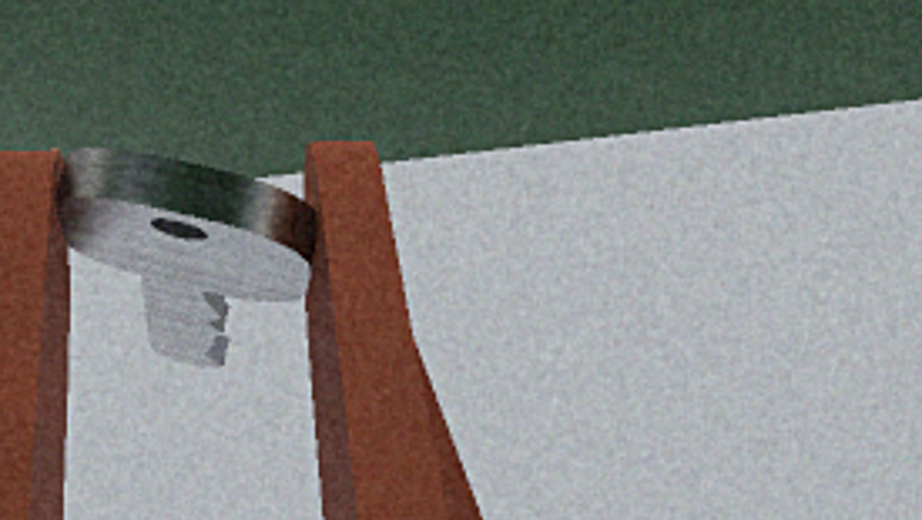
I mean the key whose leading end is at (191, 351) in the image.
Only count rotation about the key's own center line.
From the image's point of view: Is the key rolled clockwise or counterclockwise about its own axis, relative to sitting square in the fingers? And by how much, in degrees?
clockwise, 15 degrees
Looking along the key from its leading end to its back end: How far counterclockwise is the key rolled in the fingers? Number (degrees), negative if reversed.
15
